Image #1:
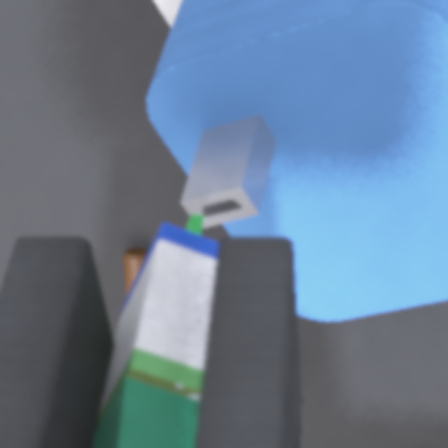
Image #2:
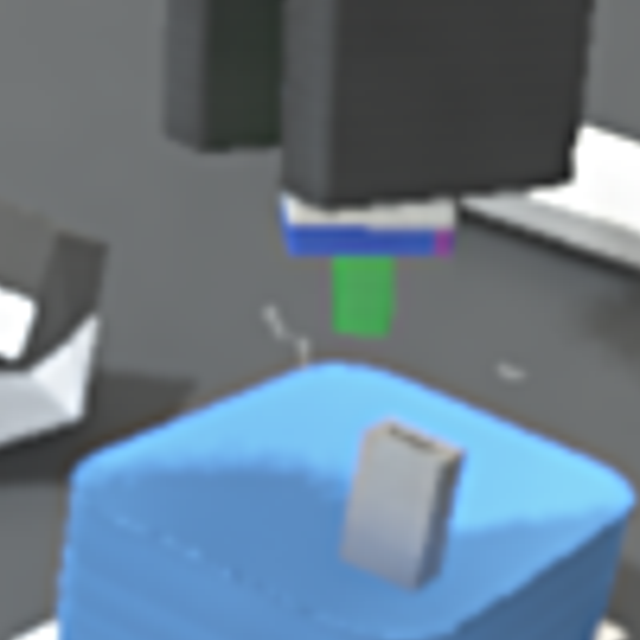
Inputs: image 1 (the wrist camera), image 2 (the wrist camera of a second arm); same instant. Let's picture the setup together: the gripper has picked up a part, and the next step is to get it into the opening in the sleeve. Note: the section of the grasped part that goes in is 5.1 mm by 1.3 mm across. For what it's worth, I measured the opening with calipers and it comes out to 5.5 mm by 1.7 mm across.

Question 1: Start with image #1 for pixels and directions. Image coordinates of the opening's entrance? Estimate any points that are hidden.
(219, 208)

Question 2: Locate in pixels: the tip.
(191, 228)

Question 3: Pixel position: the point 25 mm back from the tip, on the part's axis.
(156, 404)

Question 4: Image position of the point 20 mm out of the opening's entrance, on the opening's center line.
(185, 336)

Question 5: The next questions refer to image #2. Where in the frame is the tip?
(362, 331)

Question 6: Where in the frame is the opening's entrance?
(414, 439)

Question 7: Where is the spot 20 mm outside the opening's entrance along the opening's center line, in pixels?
(456, 232)

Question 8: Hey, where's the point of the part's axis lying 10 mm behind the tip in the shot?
(367, 219)

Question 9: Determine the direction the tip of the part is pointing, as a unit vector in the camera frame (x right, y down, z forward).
[-0.10, 0.90, 0.42]

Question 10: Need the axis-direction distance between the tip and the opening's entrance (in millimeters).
11 mm

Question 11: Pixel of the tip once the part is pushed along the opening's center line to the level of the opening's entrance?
(340, 450)

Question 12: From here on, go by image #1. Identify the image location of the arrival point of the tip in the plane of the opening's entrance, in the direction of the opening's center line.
(211, 158)

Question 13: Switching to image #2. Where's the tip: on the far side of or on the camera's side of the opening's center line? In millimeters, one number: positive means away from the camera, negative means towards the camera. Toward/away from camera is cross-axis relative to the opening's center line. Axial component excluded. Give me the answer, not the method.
-5

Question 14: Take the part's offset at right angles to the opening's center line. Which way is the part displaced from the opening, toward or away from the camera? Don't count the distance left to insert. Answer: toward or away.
toward

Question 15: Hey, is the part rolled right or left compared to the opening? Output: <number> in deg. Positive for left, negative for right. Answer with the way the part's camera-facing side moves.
-40

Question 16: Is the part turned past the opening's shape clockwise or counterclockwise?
counterclockwise

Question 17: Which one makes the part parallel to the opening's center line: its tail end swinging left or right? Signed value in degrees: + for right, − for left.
7

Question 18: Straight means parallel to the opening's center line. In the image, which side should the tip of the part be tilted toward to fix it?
Left

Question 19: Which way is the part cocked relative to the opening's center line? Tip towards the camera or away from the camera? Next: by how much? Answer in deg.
towards, 1°

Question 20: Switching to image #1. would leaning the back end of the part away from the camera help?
yes

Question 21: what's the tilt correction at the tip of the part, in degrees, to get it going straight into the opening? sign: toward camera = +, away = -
+7°
